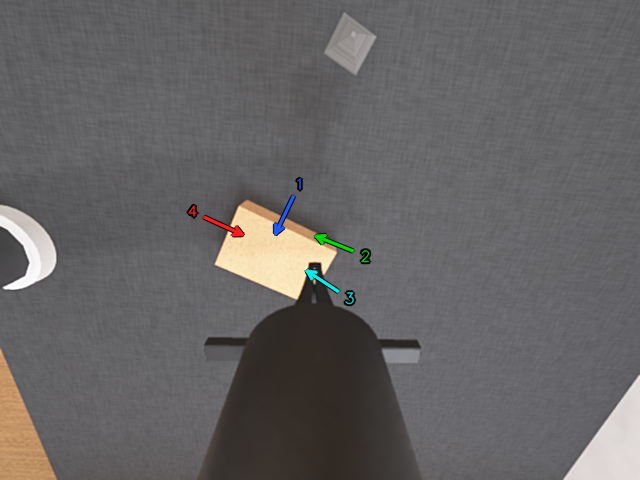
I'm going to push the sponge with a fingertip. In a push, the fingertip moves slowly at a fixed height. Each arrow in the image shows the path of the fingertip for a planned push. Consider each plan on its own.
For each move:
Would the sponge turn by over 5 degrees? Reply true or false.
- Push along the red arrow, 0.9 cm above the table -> false
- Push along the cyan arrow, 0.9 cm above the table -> false
